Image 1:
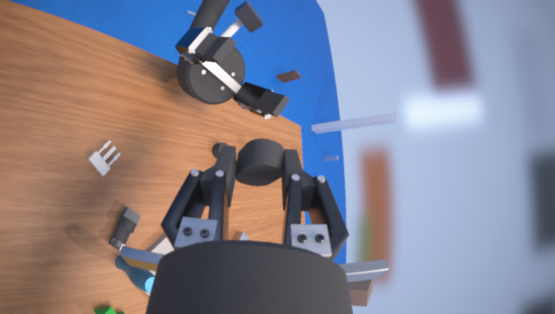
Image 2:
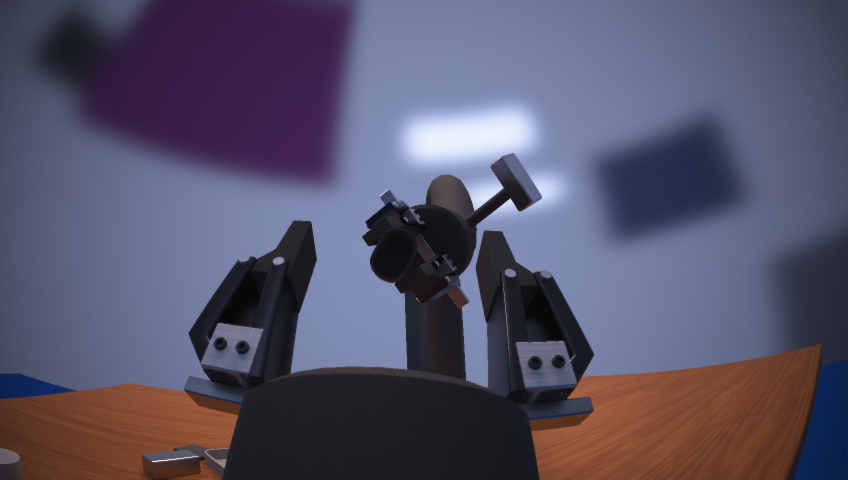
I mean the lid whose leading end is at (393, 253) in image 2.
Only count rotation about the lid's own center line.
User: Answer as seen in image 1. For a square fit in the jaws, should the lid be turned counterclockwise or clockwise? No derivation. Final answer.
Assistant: counterclockwise
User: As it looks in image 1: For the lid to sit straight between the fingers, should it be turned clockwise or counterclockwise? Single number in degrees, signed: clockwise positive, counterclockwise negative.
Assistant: -28
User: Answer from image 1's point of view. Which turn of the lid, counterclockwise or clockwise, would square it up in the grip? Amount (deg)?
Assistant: counterclockwise, 28°
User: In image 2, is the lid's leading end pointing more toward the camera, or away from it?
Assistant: toward
